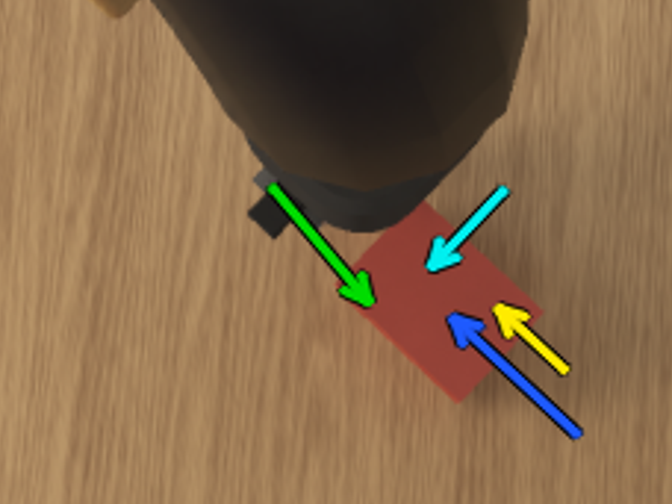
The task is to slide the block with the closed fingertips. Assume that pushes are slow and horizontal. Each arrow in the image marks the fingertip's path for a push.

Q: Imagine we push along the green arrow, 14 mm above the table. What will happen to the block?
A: It slides, and turns counterclockwise by about 10° (seen from above).
